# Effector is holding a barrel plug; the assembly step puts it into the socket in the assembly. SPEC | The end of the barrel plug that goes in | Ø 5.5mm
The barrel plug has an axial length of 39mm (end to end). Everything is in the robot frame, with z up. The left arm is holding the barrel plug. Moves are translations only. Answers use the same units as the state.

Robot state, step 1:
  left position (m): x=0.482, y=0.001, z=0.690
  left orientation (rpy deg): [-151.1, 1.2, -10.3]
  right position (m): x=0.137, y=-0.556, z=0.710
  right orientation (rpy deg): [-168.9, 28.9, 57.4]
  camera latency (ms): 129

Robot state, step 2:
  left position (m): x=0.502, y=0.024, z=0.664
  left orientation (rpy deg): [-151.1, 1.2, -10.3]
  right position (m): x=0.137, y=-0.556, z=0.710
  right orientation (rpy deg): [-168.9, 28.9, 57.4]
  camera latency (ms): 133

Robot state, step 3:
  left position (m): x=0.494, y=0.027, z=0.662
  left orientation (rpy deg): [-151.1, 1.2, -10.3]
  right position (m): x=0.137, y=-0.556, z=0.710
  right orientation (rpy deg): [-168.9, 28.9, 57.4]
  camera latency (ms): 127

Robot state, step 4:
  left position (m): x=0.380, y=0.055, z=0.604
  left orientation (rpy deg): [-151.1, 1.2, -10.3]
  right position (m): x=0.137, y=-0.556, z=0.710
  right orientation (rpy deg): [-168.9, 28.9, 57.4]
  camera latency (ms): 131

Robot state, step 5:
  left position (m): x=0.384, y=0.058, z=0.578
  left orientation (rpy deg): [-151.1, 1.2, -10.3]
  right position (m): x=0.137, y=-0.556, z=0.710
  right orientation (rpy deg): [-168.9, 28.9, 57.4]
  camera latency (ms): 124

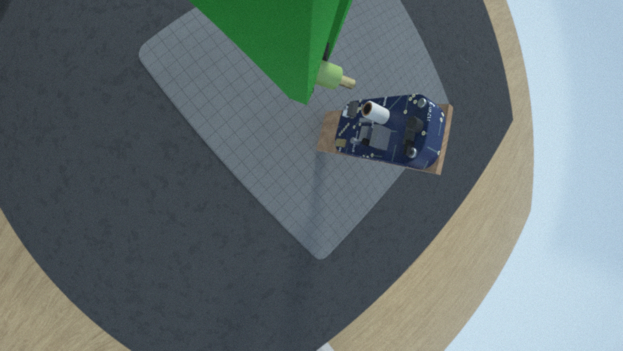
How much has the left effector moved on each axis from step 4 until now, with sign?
x=0.004, y=0.003, z=-0.026
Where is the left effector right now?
x=0.384, y=0.058, z=0.578
